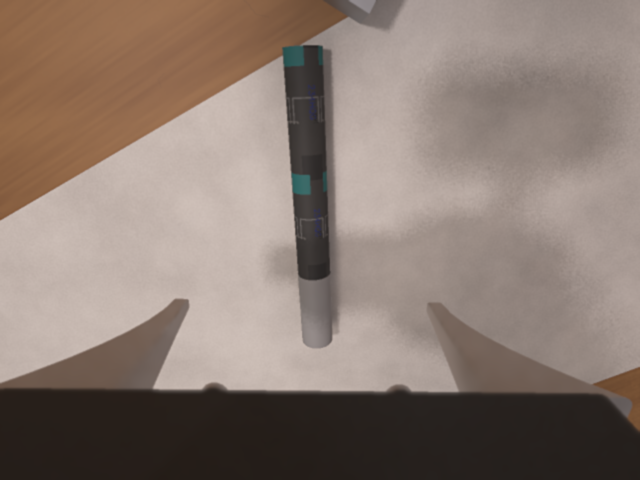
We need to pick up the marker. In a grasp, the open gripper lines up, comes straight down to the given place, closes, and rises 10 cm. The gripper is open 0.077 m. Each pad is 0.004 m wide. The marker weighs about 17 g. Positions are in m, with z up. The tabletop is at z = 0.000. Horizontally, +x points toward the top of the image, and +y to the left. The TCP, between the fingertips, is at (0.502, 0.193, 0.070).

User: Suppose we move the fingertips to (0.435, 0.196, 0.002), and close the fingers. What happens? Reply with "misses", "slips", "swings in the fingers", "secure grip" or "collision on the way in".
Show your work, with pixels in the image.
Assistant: Open fingertips: (237, 340) and (376, 341)
Their height above the table: 0.002 m
Way in: clear.
Between the pads: nothing. They close 0.003 m to the side of it.
Answer: misses

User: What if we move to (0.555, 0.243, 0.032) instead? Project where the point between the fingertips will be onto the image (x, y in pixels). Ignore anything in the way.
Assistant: (170, 119)

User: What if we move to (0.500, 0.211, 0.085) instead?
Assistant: (247, 338)
